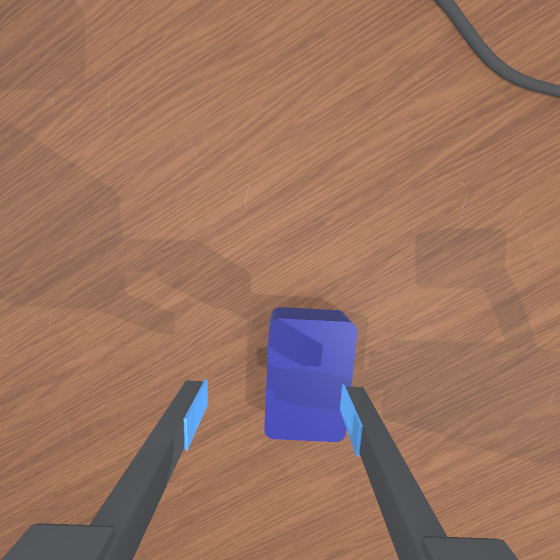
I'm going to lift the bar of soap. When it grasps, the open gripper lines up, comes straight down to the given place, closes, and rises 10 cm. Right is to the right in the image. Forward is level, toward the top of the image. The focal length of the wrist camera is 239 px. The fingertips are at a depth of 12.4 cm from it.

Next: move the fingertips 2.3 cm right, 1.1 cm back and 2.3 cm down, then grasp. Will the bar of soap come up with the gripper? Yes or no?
No

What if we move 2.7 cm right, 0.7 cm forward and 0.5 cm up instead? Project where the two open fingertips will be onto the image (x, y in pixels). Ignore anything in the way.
(259, 385) and (399, 390)

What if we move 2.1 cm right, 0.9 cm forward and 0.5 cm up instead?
(245, 382) and (386, 387)

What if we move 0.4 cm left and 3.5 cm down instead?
(216, 359) and (321, 362)

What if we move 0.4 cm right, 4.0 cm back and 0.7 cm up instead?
(215, 471) and (348, 476)

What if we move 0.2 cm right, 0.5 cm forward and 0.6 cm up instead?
(207, 391) and (348, 396)

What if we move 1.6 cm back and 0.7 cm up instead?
(204, 429) and (343, 434)
